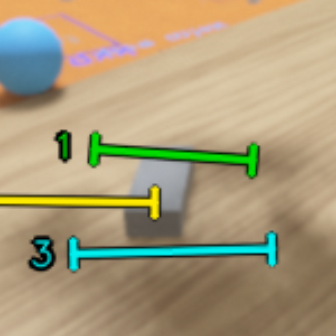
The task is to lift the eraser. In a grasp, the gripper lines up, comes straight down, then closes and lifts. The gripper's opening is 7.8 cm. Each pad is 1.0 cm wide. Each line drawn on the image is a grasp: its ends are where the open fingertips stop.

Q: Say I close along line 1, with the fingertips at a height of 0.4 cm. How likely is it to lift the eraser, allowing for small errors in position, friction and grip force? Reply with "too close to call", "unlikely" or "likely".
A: unlikely
